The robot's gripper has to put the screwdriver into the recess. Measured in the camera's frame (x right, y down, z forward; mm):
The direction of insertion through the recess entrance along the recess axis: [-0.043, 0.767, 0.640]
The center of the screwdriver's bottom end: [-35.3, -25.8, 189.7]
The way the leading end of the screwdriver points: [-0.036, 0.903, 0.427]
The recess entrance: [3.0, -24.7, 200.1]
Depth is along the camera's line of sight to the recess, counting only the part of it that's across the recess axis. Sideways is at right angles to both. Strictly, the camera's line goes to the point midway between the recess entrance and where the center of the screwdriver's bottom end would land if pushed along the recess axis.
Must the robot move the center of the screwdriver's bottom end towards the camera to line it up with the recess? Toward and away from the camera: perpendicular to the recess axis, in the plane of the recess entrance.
No
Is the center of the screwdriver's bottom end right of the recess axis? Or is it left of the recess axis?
Left
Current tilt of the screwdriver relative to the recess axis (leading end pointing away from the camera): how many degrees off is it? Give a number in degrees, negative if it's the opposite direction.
-14
